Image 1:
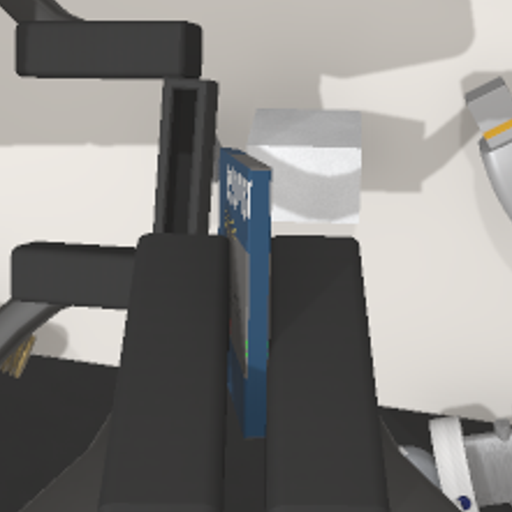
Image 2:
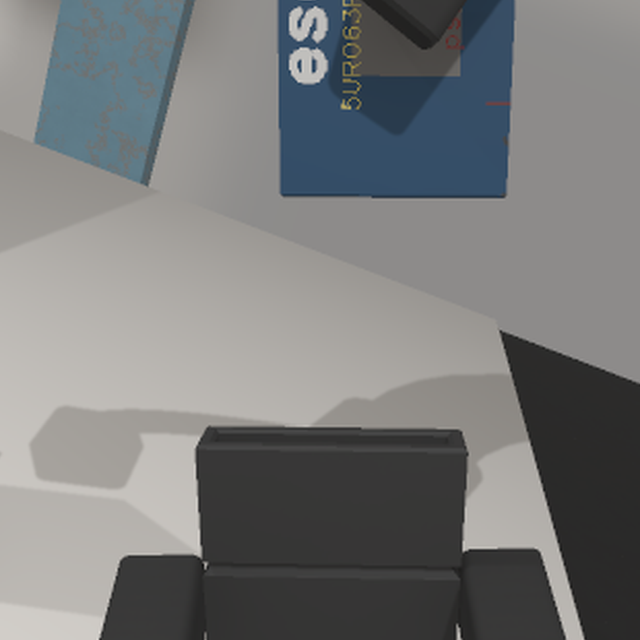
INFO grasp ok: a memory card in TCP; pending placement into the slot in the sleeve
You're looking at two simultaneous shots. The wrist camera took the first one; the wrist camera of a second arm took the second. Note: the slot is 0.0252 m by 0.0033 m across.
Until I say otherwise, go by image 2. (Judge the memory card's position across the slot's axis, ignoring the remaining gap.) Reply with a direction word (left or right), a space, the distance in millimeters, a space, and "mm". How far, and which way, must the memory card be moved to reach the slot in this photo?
left 6 mm
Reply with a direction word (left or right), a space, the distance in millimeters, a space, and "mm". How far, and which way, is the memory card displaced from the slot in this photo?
right 6 mm
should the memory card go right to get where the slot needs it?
no
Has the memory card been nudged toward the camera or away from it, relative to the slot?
Away from it
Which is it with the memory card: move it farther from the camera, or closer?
Move it closer to the camera, 8 mm.
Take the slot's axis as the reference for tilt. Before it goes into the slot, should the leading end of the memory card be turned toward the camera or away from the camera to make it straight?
away
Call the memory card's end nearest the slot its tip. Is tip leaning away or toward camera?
toward
